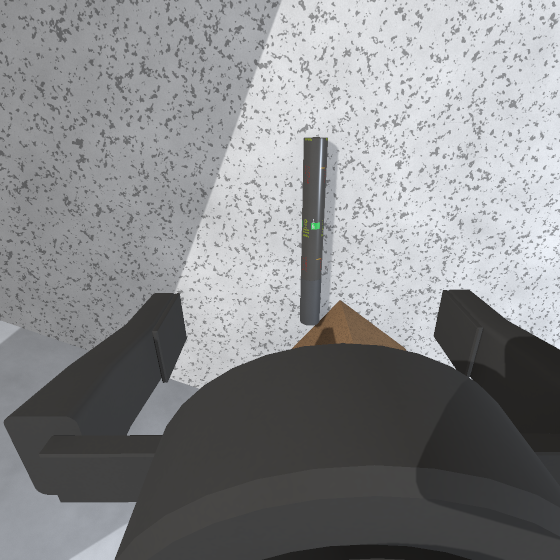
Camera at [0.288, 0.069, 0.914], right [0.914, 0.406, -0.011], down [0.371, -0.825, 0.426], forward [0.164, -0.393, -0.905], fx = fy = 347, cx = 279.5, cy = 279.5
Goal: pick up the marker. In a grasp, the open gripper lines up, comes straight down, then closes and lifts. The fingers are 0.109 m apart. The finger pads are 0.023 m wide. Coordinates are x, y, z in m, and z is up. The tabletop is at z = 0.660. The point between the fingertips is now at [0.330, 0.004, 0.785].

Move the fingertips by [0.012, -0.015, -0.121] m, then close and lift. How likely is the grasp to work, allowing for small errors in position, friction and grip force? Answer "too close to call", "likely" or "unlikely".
likely
